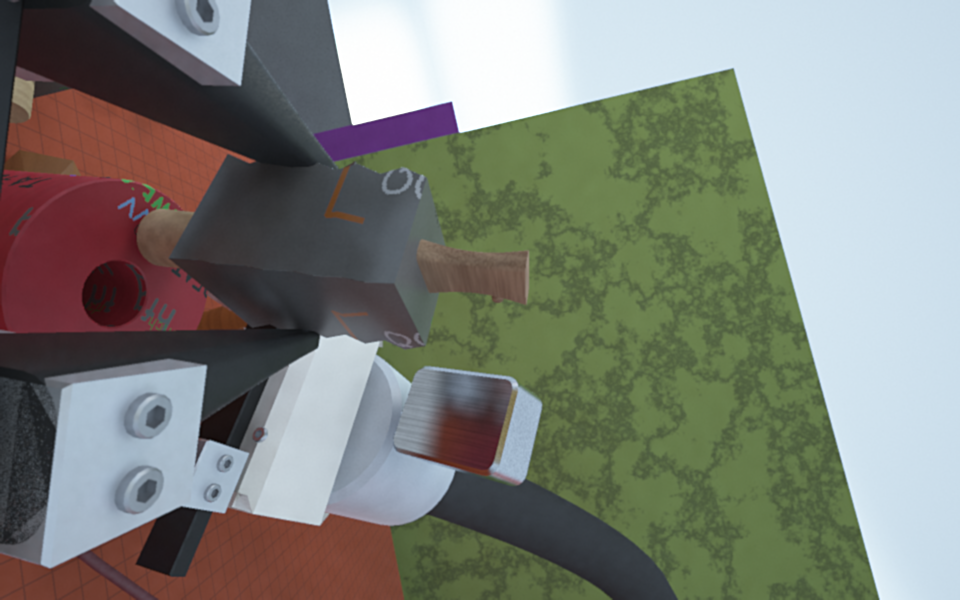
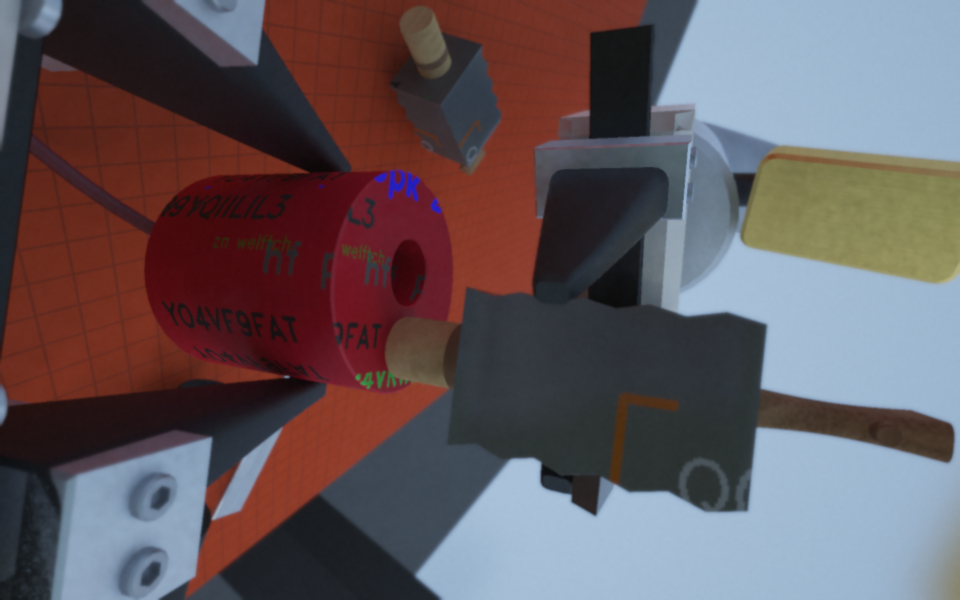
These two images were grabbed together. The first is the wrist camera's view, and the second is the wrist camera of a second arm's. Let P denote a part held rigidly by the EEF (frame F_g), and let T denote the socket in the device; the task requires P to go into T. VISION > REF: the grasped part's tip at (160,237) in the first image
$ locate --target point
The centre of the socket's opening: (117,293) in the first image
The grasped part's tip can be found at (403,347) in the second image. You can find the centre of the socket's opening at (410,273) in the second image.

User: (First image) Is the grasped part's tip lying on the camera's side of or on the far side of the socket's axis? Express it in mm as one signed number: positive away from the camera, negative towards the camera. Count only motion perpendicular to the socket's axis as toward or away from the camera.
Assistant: 7.9
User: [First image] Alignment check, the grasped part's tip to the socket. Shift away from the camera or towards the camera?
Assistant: Towards
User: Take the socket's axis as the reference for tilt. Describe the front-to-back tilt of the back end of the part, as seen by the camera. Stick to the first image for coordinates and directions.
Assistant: Leaning away from the camera
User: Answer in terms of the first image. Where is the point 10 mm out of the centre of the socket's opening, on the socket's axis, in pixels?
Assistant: (155,299)
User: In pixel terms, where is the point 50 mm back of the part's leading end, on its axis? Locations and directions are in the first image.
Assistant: (363,260)
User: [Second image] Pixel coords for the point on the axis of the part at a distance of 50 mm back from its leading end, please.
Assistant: (653,388)
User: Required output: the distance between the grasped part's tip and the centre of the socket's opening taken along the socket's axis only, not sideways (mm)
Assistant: 0.8 mm
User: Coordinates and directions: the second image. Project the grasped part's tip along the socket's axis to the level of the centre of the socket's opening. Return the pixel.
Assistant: (399,346)
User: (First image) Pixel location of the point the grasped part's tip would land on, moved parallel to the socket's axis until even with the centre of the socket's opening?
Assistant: (157,237)
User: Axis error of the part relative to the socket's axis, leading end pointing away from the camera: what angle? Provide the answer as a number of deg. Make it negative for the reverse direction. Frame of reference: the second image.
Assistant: 3
